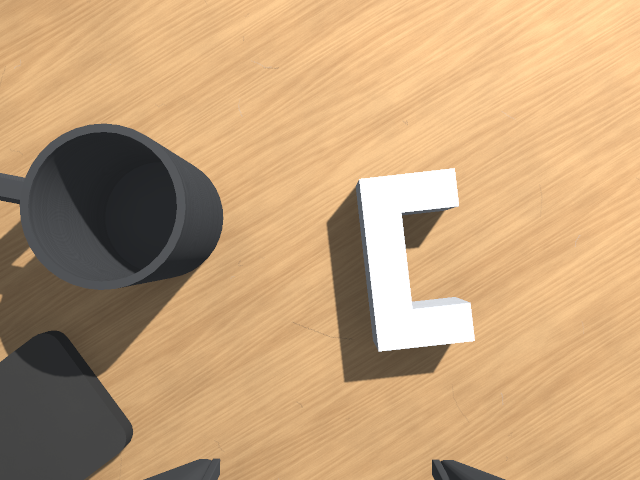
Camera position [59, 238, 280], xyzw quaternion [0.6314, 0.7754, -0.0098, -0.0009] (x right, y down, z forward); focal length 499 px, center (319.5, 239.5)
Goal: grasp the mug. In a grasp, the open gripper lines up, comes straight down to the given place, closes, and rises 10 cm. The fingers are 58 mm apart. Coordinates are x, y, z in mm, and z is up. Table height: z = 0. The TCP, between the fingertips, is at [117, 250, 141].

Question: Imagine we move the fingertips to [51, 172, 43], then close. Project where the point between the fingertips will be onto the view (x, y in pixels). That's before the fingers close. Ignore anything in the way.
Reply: [193, 203]

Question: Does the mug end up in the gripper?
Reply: Yes.

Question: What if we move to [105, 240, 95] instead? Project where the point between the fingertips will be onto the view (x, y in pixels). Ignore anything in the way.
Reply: [305, 372]

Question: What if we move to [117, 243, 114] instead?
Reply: [306, 425]

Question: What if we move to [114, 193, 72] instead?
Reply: [193, 357]

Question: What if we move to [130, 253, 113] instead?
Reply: [327, 467]
